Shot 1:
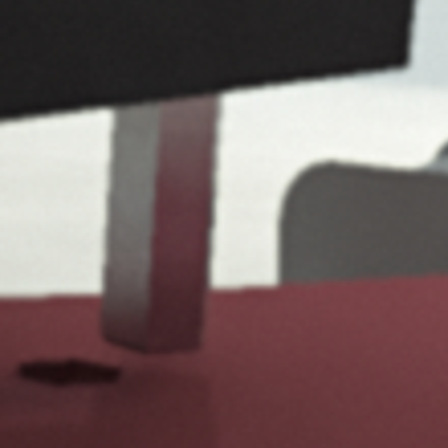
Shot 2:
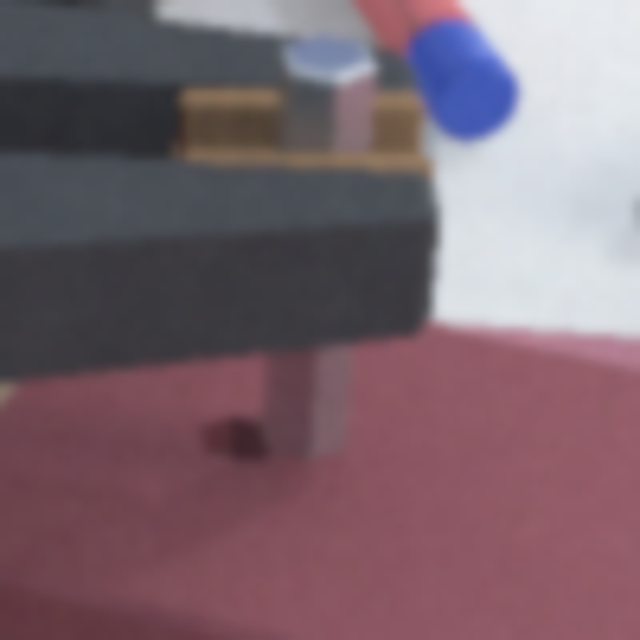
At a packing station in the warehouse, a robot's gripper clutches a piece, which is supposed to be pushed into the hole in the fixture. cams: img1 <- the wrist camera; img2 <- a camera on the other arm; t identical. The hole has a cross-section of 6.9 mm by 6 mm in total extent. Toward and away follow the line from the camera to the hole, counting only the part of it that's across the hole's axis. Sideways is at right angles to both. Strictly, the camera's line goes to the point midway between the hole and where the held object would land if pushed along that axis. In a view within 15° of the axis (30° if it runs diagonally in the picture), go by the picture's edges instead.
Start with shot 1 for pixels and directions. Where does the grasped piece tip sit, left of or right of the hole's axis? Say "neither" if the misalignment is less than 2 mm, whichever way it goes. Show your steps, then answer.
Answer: Leading end at [154, 340], hole at [66, 372]
Gap along the axis ≈ 1.7 mm
Pushed straight in, it lands at [154, 371]
Its miss has a component of 87.6 px right
Scale that way ≈ 17.9 px/mm
Offset = 87.6 / 17.9 = 4.9 mm
Answer: right
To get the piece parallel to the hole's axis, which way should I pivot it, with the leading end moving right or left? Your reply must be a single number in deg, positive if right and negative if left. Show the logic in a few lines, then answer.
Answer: Leading end at [154, 340]
10 mm back along its center line: [165, 162]
If it were straight, that would be at [157, 160]
The difference has a component of 6.6 px right
At about 18.14 px/mm, that's 6.6 / 18.14 = 0.4 mm
Its upper end leans asin(0.4 / 10) = 2° that way, so its leading end points left
Answer: +2
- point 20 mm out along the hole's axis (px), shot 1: [75, 2]
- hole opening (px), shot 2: [241, 438]
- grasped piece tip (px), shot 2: [302, 439]
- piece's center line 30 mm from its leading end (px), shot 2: [327, 72]
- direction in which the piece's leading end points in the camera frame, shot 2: [-0.04, 0.85, 0.53]
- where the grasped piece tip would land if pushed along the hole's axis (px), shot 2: [300, 460]
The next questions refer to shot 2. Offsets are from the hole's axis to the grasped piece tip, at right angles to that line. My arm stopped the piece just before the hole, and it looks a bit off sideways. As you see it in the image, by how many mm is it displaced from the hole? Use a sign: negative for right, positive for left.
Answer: -4.4 mm
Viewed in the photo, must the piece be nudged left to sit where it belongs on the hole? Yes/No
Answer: Yes
